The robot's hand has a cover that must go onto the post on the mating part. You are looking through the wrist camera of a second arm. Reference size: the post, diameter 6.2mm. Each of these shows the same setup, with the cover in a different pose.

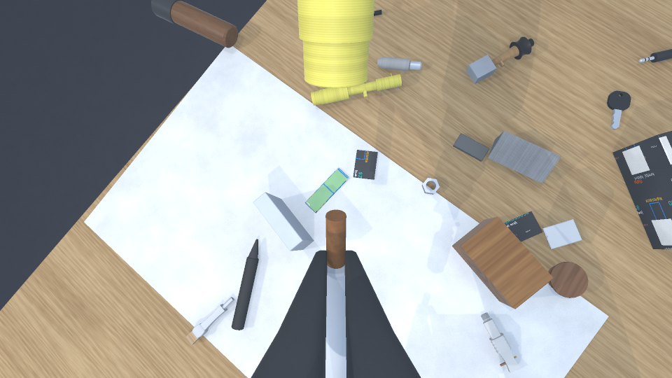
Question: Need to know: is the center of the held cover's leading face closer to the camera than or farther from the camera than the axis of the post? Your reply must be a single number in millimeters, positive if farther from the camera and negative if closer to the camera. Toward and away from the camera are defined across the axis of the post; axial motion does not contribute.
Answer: 0.0

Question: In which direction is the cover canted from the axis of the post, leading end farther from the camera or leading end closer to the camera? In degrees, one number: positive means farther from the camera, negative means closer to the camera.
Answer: 0

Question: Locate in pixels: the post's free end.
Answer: (335, 215)

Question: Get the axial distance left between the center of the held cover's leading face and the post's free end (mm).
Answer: 40.0 mm

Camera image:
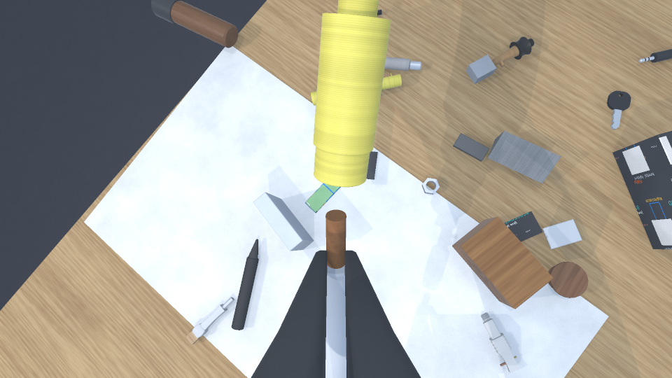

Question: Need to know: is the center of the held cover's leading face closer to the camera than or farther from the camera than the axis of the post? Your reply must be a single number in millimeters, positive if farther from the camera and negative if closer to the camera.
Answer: 2.7

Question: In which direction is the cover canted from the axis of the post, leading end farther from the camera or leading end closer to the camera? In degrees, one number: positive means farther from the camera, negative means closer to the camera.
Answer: -8

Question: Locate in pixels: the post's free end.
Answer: (335, 215)

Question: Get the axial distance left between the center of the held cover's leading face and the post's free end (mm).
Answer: 11.6 mm

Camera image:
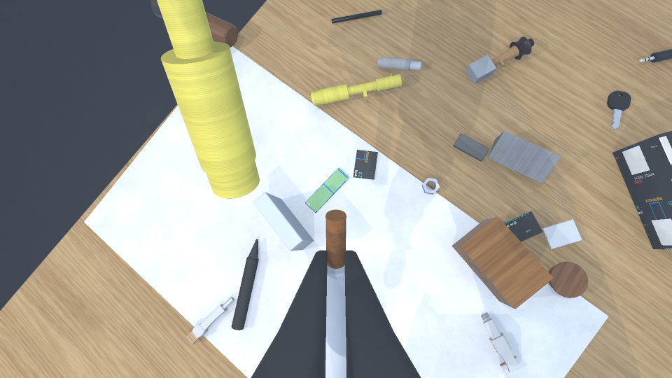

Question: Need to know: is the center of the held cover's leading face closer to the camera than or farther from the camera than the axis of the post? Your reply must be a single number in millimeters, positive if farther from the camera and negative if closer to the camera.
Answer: 17.5

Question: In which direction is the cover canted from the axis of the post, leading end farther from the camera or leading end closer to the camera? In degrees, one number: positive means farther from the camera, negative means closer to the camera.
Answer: 7

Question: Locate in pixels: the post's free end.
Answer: (335, 215)

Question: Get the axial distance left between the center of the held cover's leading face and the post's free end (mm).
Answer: 3.7 mm

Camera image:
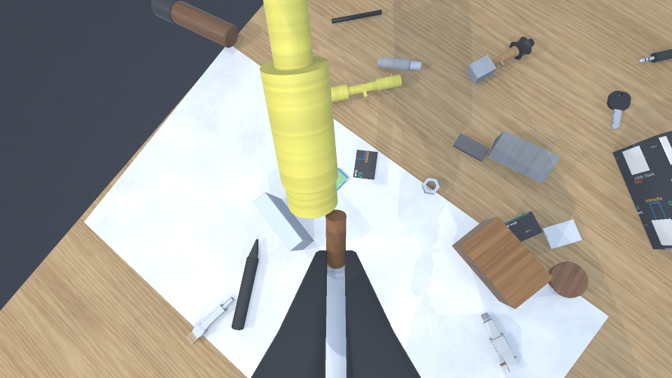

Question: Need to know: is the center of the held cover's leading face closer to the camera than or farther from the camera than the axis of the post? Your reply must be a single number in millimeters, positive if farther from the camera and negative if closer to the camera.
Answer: 4.8

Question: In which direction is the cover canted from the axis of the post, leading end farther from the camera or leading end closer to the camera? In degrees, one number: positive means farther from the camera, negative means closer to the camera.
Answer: 3

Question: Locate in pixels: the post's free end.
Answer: (335, 215)

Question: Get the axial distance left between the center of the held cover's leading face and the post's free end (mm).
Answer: 1.3 mm

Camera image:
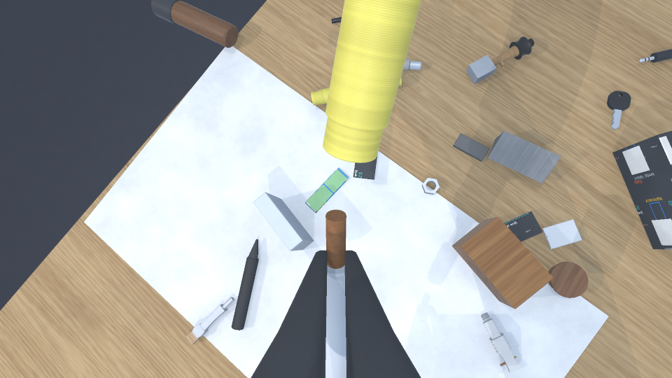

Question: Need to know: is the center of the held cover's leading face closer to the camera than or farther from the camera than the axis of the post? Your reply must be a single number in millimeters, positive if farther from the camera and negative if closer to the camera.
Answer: 2.3

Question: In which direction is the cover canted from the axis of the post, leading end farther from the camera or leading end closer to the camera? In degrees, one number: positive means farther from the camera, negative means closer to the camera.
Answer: -1

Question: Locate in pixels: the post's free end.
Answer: (335, 215)

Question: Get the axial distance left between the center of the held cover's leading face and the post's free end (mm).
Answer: 20.2 mm

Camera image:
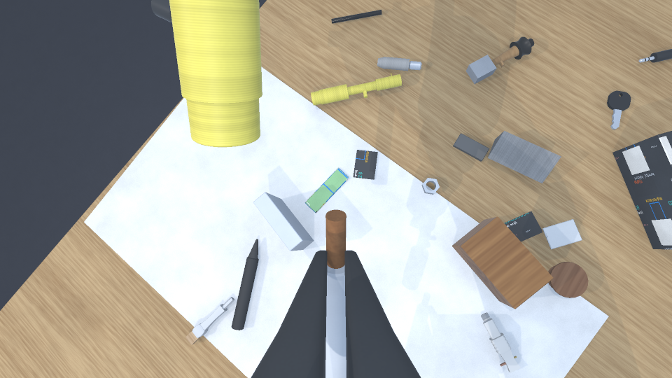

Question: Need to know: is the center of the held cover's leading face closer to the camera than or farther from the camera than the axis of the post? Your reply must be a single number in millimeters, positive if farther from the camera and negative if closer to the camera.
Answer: -7.1

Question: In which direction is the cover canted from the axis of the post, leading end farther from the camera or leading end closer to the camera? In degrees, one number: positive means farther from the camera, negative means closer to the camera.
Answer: -4

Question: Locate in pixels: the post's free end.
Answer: (335, 215)

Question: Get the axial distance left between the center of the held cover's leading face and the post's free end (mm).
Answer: 29.9 mm

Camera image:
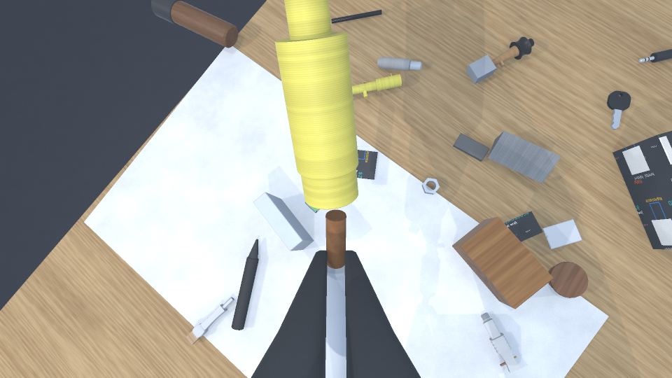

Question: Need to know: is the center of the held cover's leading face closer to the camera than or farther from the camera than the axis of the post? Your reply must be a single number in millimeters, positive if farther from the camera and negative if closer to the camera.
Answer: -1.8

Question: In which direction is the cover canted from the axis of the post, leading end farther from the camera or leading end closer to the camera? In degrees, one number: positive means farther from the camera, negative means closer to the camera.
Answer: -4

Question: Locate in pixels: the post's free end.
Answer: (335, 215)

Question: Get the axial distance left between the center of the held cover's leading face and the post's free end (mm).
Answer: 7.9 mm
